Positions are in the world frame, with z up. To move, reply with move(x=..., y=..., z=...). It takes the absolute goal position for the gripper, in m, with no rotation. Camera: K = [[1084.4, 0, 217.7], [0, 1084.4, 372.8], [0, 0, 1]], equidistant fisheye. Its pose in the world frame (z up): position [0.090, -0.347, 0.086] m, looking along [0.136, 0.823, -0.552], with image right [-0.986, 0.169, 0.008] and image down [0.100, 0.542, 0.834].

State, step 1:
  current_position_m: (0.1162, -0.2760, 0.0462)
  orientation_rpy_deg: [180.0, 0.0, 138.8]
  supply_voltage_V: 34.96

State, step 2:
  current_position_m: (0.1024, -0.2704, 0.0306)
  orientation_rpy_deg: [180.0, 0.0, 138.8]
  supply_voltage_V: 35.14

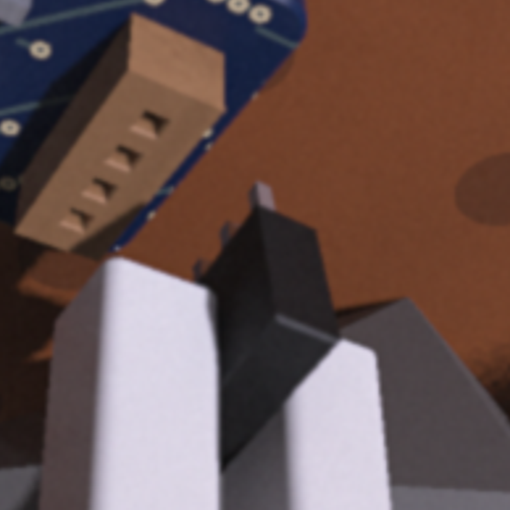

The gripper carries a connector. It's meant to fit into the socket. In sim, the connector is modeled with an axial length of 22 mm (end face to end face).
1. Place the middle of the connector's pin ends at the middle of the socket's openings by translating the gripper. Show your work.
Now at (0.1024, -0.2704, 0.0306)
Move by (0.0089, -0.0065, -0.0050)
x: 0.1024 + 0.0089 = 0.1113
y: -0.2704 - 0.0065 = -0.2769
z: 0.0306 - 0.0050 = 0.0256
Answer: move(x=0.1113, y=-0.2769, z=0.0256)
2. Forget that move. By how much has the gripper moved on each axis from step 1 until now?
(-0.0138, 0.0056, -0.0156)
